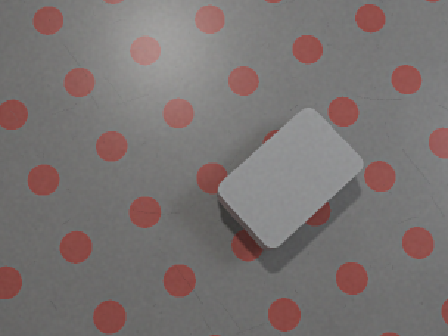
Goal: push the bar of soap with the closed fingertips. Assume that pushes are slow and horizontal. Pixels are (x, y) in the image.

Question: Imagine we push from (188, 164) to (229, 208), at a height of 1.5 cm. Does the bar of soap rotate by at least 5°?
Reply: Yes.
